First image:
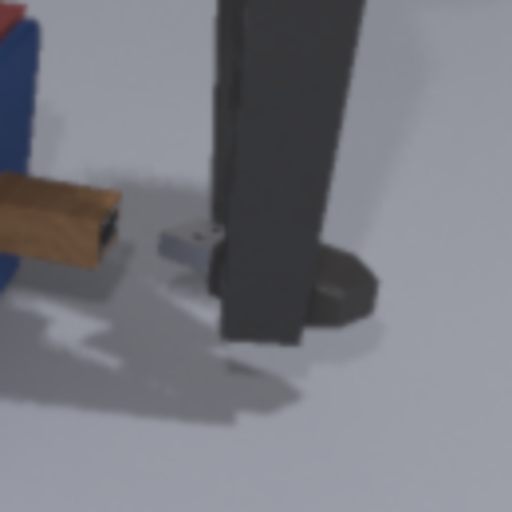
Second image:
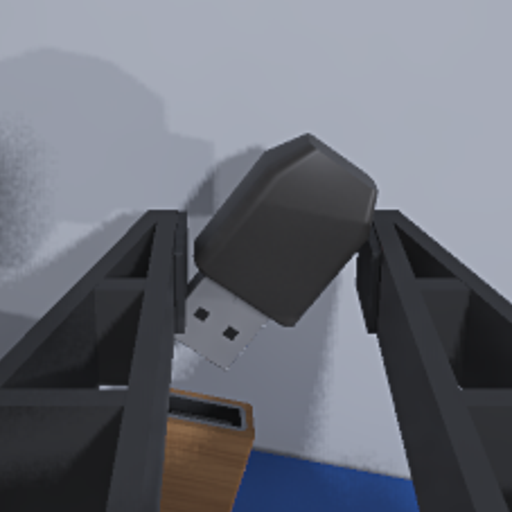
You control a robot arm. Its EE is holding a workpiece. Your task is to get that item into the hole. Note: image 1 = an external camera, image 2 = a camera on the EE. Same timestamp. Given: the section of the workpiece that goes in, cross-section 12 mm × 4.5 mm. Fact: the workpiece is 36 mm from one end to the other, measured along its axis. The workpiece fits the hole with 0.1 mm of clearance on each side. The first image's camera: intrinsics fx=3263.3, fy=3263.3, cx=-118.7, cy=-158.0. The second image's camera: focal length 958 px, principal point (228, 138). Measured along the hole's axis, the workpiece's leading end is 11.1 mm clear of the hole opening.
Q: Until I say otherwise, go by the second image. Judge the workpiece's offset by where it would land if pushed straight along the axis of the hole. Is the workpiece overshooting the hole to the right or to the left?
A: left
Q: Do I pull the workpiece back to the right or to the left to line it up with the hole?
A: right
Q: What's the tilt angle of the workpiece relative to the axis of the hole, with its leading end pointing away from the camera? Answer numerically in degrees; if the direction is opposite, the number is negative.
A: -5
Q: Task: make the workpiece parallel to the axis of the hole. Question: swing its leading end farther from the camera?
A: Yes
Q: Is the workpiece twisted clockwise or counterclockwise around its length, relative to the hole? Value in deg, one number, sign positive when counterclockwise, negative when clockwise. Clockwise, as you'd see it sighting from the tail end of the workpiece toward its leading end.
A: -2
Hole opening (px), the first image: (108, 230)
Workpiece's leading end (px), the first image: (177, 235)
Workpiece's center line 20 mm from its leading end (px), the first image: (276, 272)
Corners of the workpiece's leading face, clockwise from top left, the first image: (159, 230), (199, 216), (195, 241), (156, 255)
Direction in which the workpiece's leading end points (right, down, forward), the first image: [-0.77, -0.24, 0.59]
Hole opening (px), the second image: (202, 411)
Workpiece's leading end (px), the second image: (193, 343)
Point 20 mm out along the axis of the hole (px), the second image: (235, 300)
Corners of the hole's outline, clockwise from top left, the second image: (164, 394), (240, 409), (241, 428), (163, 413)
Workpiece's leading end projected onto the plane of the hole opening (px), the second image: (176, 404)
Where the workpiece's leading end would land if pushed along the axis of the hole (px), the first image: (114, 224)
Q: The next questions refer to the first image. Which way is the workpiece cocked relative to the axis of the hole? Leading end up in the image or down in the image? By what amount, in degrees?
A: 9° up
